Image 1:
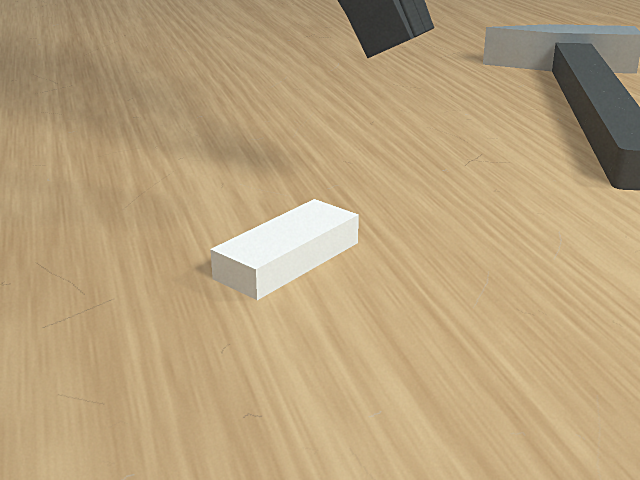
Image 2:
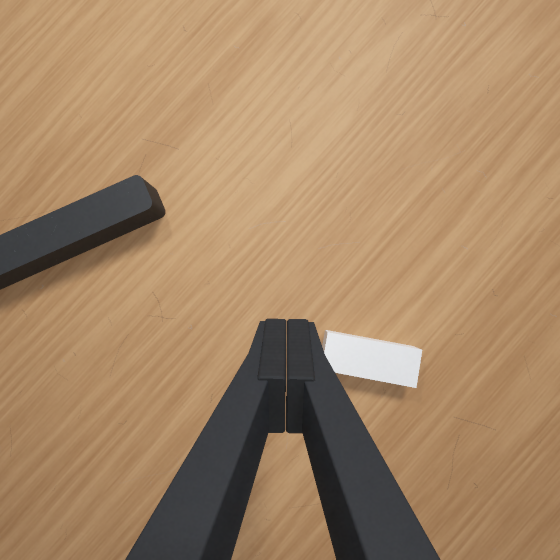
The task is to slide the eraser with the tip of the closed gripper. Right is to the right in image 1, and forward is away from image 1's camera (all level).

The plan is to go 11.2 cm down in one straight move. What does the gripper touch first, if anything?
The table
